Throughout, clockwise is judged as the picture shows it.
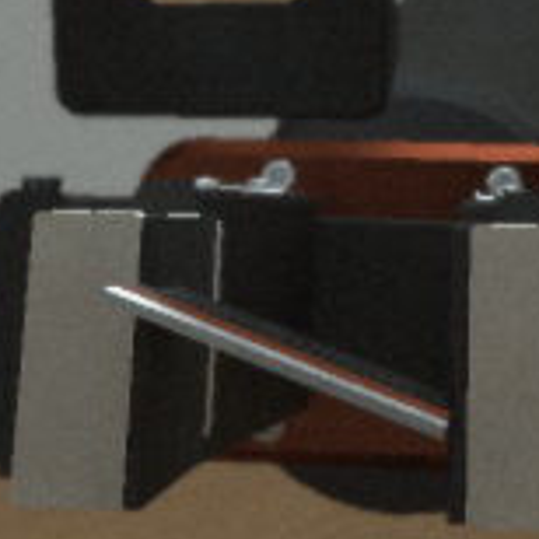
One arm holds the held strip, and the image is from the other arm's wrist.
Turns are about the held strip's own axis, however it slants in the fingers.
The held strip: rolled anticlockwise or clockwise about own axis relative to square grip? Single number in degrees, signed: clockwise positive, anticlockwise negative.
18.7
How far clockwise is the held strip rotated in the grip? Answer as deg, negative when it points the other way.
18.7
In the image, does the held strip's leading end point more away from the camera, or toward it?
toward
